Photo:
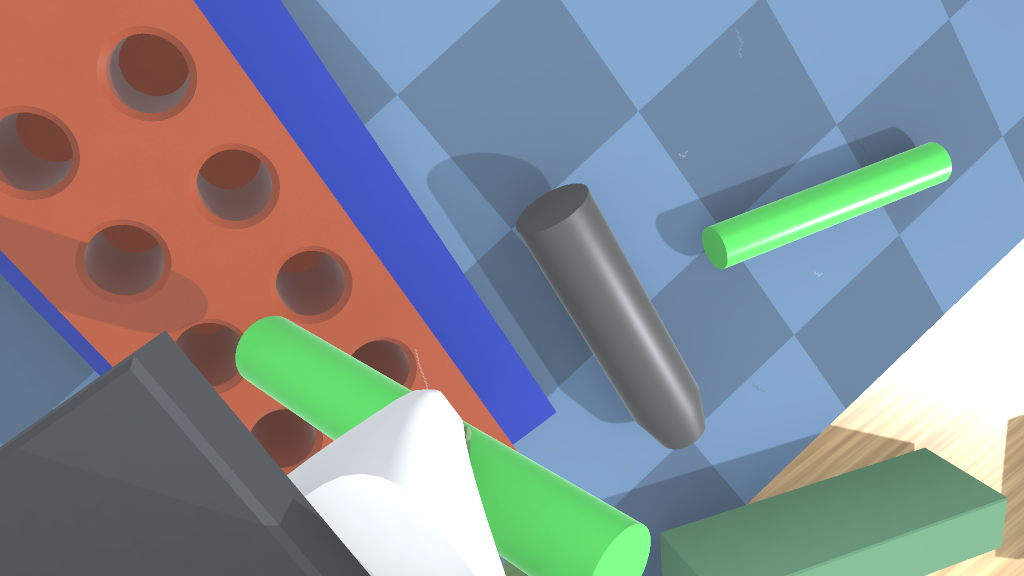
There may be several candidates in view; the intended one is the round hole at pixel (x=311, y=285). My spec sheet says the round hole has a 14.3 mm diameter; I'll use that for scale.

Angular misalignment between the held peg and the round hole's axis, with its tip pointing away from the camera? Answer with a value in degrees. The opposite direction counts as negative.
-11
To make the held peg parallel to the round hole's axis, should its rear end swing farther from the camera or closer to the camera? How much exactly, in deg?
Closer, 11°
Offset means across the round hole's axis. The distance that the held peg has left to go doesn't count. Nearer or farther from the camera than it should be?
farther
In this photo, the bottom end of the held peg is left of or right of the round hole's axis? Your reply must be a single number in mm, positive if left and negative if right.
11.9
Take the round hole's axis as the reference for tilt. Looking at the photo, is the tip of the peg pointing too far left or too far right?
It's pointing too far left.
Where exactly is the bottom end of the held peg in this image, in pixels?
x=267, y=349
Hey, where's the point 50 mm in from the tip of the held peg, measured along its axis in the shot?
x=443, y=460
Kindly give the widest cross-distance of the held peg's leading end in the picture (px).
73 px
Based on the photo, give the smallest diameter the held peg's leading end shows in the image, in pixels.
56 px
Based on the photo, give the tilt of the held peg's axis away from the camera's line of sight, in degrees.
39°
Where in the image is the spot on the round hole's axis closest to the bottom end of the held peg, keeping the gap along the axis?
x=321, y=307
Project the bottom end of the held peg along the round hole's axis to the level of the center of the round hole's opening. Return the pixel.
x=262, y=324
